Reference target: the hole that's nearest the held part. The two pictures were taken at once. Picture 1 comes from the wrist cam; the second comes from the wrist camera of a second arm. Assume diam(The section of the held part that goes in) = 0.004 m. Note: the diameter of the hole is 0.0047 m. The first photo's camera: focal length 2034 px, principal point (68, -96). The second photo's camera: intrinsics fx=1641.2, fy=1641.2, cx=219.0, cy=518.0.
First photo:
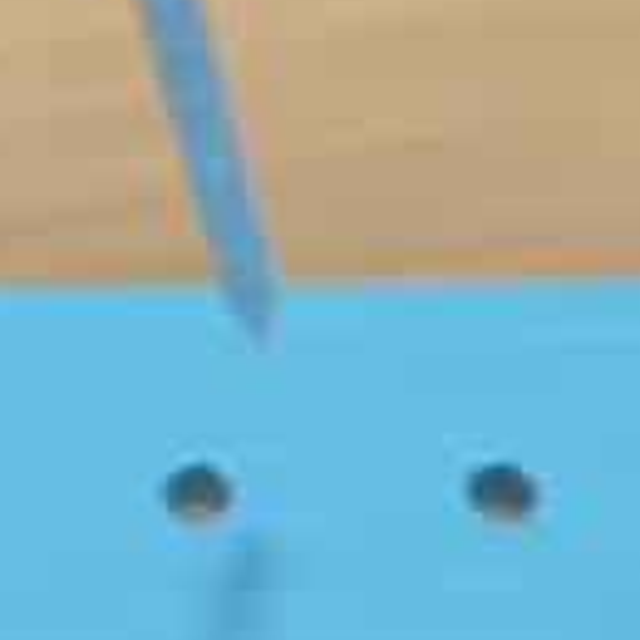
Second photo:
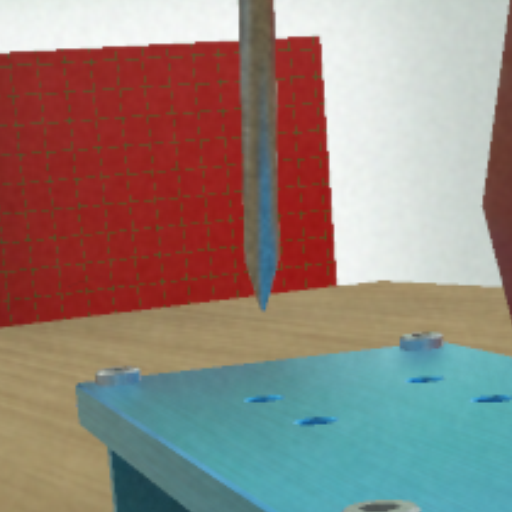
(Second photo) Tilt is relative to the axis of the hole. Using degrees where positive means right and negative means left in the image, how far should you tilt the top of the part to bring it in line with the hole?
-3°
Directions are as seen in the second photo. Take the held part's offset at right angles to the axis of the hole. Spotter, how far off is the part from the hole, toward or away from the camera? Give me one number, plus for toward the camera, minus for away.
-4 mm
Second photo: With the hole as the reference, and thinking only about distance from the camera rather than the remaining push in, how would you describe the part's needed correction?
Closer to the camera
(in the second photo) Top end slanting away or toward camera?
toward
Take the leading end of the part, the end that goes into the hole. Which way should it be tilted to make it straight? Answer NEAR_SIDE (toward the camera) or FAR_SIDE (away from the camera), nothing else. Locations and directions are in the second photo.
NEAR_SIDE
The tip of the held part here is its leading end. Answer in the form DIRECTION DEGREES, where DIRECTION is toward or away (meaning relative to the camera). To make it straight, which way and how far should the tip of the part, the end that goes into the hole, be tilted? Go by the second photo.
toward 8
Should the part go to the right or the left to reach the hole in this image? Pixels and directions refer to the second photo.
The right
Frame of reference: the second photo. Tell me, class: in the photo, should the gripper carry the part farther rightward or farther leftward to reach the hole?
It should carry it farther rightward.
